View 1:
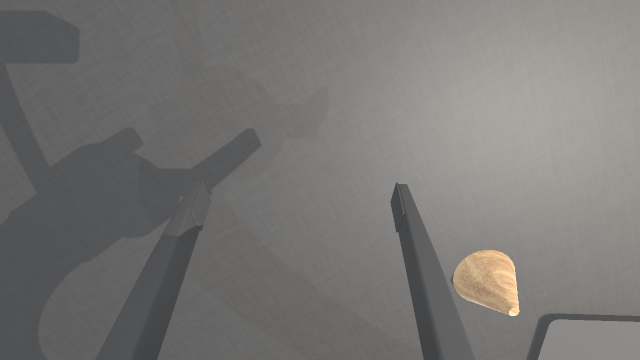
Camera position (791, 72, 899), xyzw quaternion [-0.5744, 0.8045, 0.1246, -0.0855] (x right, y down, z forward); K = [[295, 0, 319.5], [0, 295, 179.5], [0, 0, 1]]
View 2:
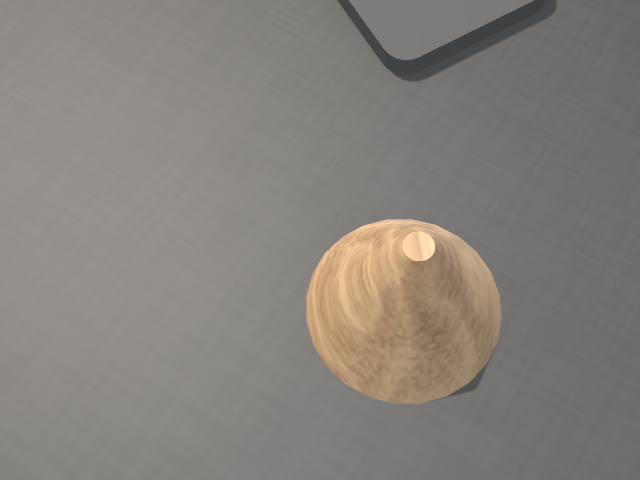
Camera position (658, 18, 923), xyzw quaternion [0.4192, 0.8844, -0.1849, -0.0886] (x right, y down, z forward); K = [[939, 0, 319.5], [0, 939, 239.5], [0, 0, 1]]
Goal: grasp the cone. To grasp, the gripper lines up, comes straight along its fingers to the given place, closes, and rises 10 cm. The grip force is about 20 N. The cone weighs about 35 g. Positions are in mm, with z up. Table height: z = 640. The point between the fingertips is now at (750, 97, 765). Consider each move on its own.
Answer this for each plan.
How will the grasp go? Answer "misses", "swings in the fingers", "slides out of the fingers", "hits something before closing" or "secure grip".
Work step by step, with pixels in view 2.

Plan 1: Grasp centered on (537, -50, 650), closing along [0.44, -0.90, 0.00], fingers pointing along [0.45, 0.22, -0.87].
Open fingertips: (259, 164) and (528, 220)
Their height above the table: 10 mm
Way in: clear.
Between the pads: nothing. They close 5 mm short of it.
Answer: misses

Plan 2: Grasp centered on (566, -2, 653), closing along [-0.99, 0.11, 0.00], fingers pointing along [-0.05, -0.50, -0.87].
Open fingertips: (358, 448) and (558, 248)
Their height above the table: 13 mm
Way in: clear.
The fingers overlap it by 6 mm from their tips.
They meet a corner or a slope.
That's too steep for friction to hold.
Answer: slides out of the fingers
